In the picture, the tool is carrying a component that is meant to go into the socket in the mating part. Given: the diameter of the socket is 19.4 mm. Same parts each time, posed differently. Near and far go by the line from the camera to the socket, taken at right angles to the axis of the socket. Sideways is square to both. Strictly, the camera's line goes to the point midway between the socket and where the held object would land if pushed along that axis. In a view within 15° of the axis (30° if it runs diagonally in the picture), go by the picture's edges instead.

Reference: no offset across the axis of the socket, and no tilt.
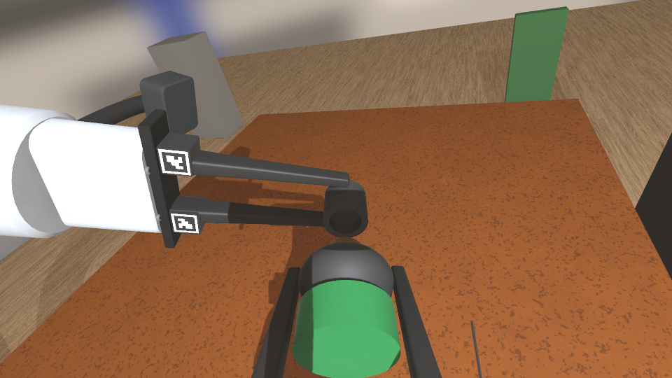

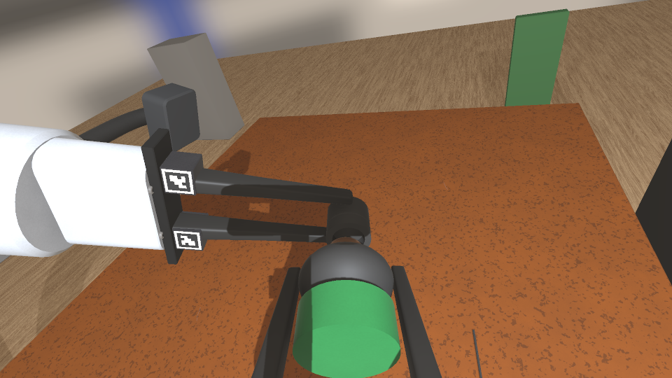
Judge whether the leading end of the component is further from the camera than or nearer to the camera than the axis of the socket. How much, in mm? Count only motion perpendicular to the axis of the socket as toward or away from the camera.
8 mm nearer
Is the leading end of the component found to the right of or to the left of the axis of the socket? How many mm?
2 mm left
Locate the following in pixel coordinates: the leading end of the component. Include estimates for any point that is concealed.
(345, 249)
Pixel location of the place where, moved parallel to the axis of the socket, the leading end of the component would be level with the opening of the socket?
(345, 229)
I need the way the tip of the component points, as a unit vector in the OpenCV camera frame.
[0.02, -0.59, 0.81]

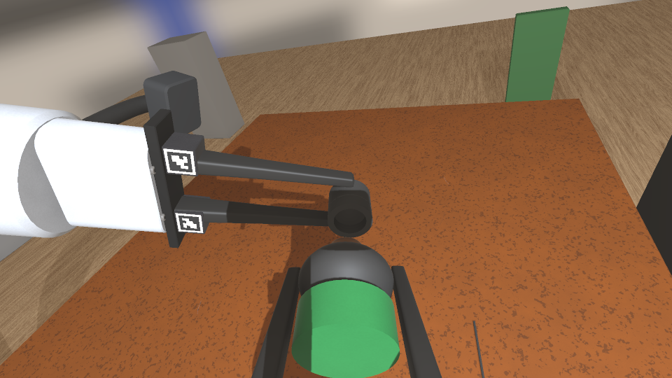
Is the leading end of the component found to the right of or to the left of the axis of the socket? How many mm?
2 mm left
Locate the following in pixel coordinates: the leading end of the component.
(346, 249)
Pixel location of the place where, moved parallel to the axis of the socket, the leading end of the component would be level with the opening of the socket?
(345, 221)
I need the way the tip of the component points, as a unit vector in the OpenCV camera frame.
[0.03, -0.59, 0.81]

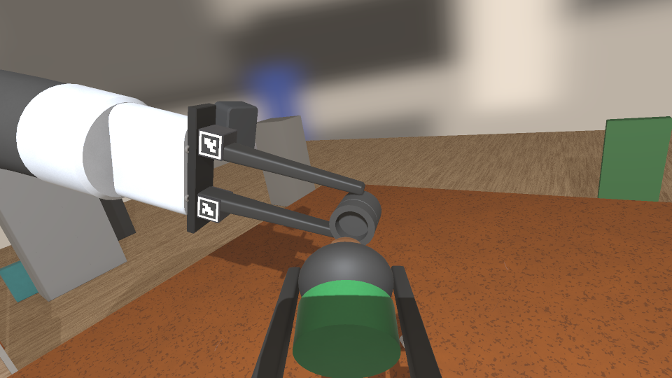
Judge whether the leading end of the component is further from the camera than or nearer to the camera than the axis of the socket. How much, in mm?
6 mm further
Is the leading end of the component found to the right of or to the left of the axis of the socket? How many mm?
3 mm right
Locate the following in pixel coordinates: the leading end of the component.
(345, 249)
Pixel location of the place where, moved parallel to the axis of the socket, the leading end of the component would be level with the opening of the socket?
(351, 236)
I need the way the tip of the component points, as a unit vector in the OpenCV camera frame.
[0.02, -0.59, 0.81]

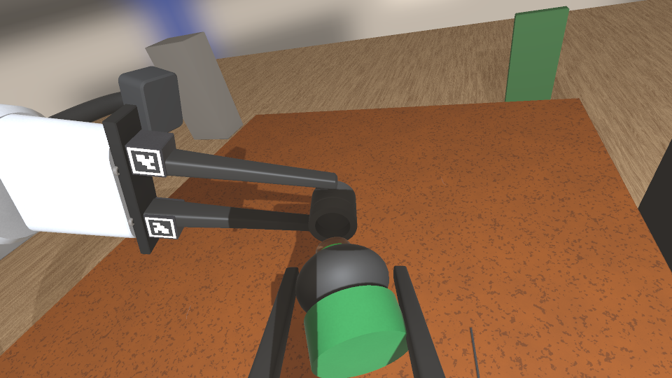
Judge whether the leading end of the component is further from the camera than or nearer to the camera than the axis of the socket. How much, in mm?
6 mm further
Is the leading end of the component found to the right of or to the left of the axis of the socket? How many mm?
1 mm right
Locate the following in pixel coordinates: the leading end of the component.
(332, 248)
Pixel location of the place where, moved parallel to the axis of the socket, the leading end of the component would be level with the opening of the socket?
(333, 234)
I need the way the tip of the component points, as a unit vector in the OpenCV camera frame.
[-0.23, -0.65, 0.72]

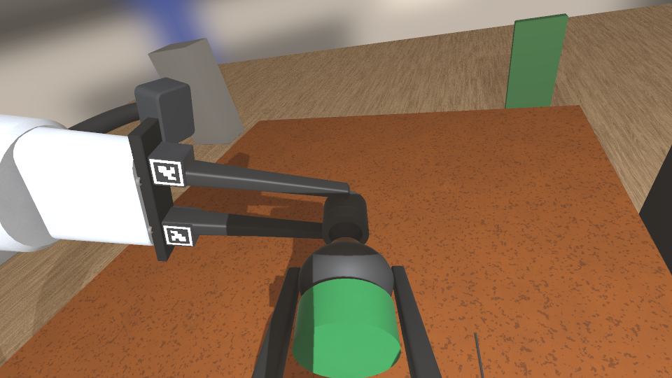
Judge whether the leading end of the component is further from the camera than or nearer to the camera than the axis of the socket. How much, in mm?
0 mm
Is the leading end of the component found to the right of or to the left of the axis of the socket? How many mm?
0 mm
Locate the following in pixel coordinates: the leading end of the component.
(345, 249)
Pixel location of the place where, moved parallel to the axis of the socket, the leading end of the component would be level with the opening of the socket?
(345, 234)
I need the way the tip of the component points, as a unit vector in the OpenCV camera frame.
[0.02, -0.58, 0.82]

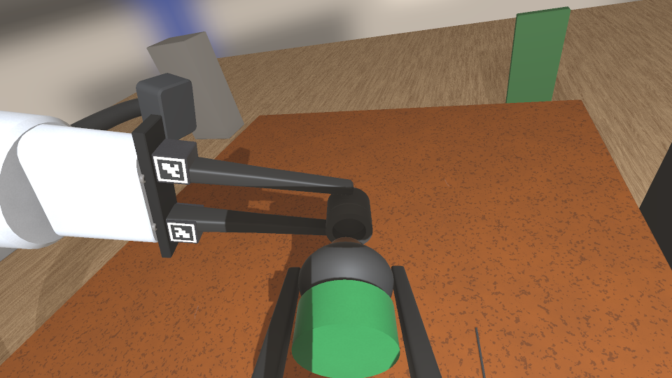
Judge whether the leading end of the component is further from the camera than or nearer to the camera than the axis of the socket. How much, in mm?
1 mm further
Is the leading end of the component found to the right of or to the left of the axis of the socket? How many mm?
2 mm left
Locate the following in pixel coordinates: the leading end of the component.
(346, 249)
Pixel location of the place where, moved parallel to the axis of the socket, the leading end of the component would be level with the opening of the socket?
(345, 232)
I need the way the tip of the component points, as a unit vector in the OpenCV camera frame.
[0.03, -0.59, 0.81]

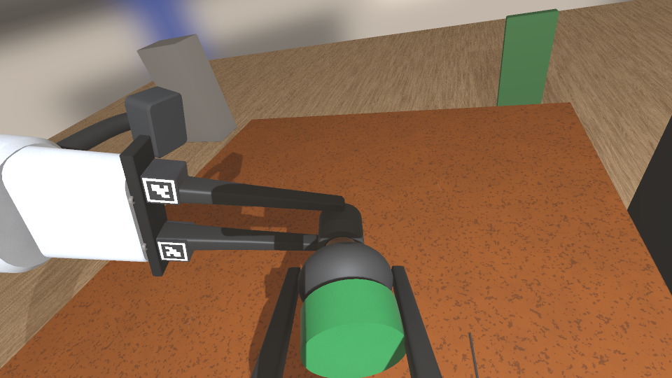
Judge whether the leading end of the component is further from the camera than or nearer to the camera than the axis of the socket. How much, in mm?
7 mm nearer
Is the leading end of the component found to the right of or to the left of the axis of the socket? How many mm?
0 mm
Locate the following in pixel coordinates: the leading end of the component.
(341, 249)
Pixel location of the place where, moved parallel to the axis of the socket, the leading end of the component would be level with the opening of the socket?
(340, 239)
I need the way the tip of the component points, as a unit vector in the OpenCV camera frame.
[-0.08, -0.58, 0.81]
